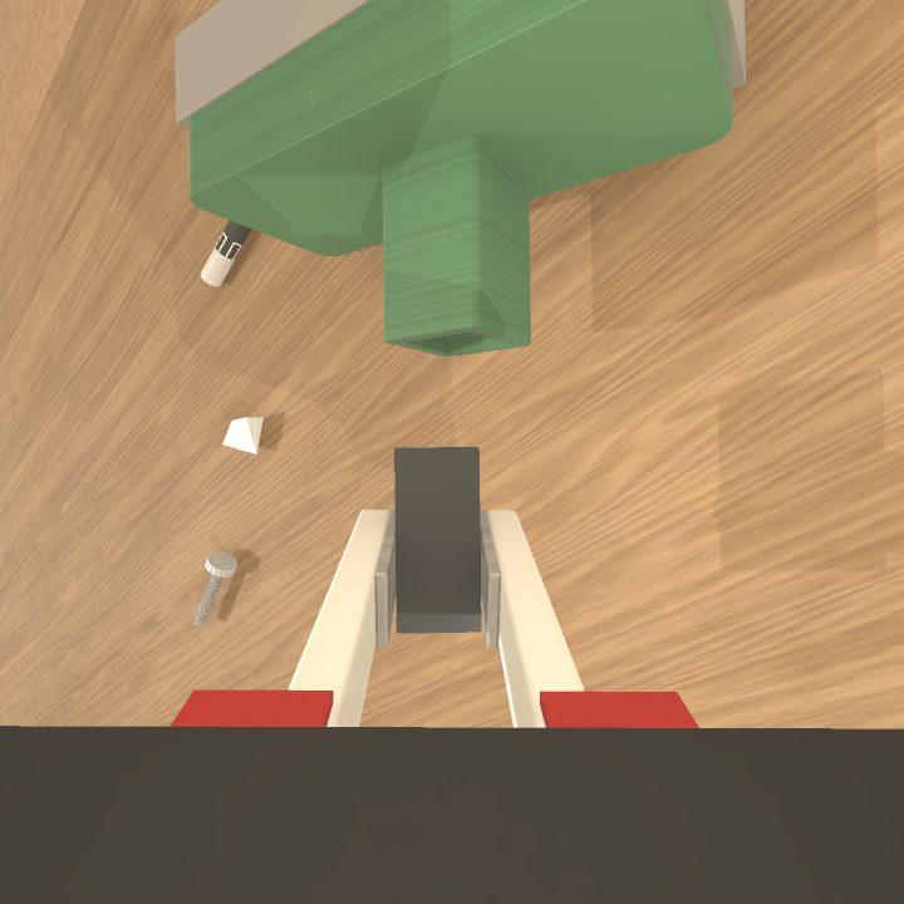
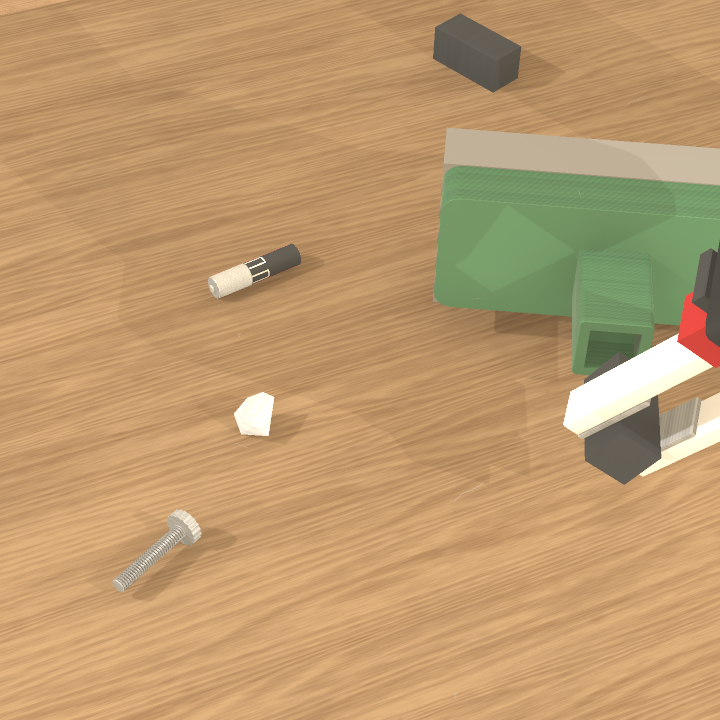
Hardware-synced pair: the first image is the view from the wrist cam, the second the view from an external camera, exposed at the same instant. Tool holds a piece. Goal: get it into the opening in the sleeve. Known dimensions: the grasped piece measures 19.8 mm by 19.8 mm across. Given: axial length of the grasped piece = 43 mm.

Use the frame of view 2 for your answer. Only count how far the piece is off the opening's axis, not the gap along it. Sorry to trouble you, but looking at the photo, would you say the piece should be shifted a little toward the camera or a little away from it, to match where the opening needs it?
away
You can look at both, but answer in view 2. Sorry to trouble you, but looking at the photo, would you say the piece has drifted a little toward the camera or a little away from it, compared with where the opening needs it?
toward
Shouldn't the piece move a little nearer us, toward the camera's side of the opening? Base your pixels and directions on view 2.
No
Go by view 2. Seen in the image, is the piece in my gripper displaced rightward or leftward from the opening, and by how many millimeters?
Rightward, 2.7 mm
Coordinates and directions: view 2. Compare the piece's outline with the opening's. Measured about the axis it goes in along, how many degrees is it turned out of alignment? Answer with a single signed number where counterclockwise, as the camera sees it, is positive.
-35 degrees
